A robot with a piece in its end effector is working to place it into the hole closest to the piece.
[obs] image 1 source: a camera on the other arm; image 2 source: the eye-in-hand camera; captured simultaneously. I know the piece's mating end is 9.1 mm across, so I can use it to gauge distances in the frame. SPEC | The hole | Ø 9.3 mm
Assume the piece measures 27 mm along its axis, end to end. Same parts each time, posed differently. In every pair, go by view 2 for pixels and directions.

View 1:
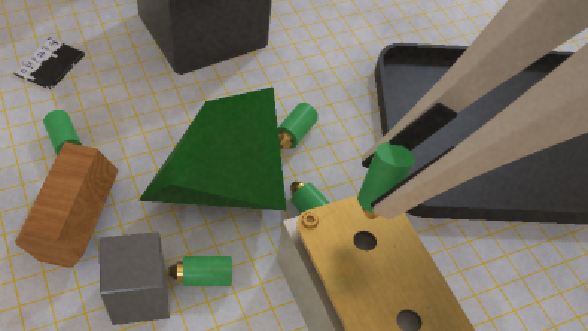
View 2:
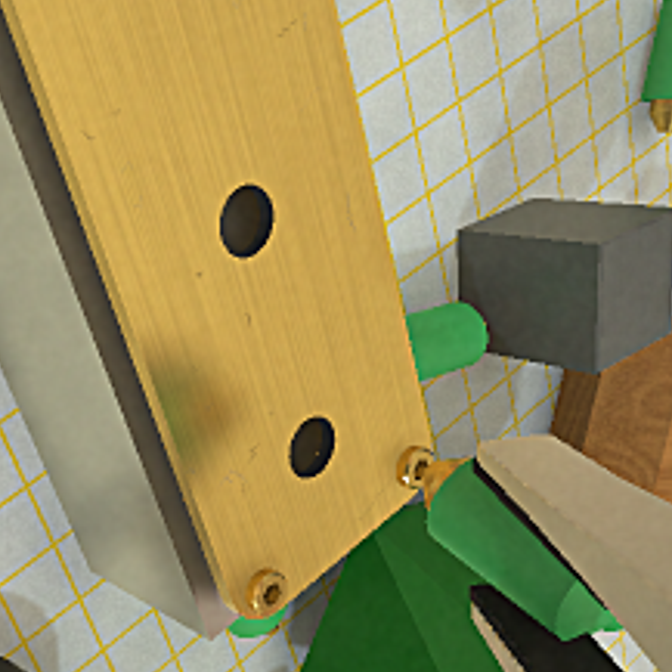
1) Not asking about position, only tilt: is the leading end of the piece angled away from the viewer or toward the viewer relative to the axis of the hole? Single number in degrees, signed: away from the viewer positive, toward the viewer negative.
0
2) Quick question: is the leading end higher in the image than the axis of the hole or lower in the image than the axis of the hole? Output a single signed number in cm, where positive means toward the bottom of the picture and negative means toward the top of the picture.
-0.19
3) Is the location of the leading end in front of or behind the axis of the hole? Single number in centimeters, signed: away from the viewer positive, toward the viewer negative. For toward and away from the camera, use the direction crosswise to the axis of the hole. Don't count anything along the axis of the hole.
0.20
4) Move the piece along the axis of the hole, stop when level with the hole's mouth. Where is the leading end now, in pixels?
(325, 438)
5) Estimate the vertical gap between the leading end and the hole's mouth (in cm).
1.91

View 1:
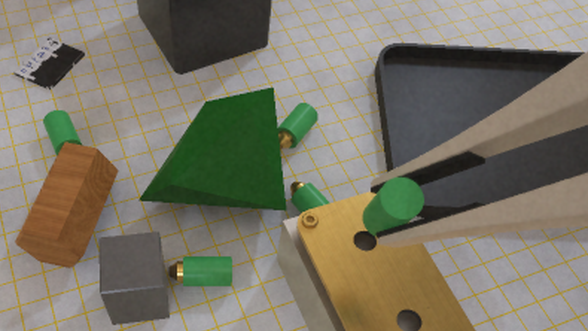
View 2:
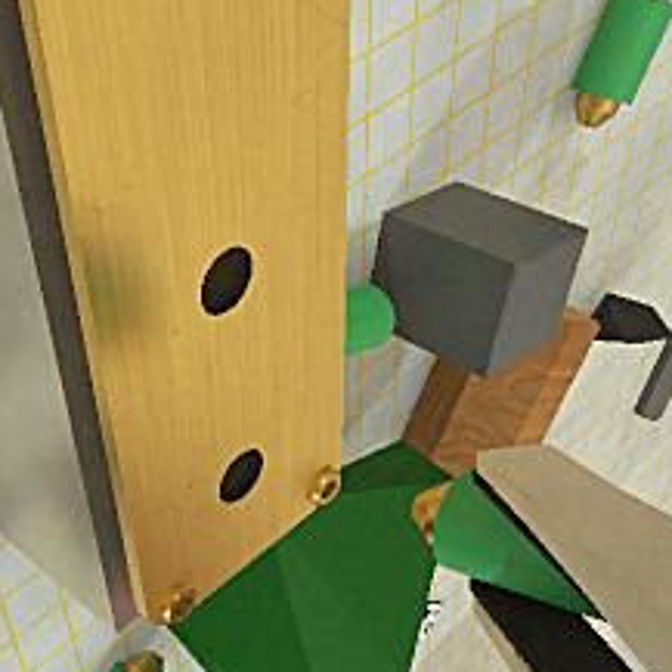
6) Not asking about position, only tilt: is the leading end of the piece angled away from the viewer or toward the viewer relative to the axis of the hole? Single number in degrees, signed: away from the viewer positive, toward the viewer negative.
10
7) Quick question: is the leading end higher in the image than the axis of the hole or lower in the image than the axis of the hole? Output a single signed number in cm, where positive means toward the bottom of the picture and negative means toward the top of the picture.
-0.97
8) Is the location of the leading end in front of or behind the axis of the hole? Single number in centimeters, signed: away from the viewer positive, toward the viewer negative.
-0.30
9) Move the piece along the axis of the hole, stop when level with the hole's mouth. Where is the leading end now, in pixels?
(268, 416)
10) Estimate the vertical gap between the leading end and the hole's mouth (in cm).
2.70

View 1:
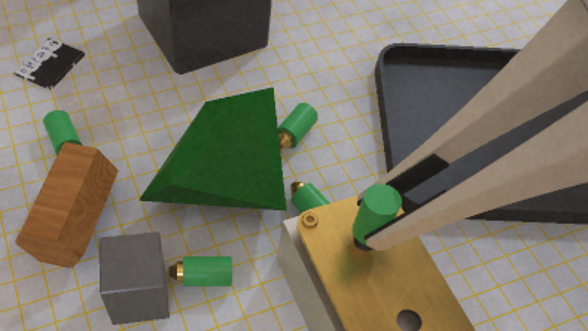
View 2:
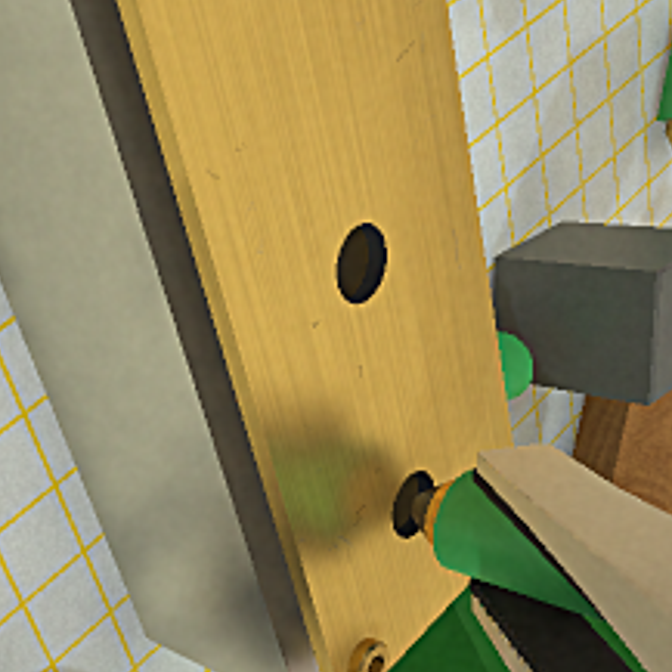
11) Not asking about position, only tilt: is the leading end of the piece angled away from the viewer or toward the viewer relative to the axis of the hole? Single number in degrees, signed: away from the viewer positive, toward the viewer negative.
0
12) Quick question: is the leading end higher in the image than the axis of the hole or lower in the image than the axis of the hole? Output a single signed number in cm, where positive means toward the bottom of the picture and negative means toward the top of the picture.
0.00
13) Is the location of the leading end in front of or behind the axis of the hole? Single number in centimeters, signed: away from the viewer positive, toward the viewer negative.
0.00
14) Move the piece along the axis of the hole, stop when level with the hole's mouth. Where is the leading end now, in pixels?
(413, 504)
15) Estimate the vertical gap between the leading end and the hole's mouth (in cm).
0.10
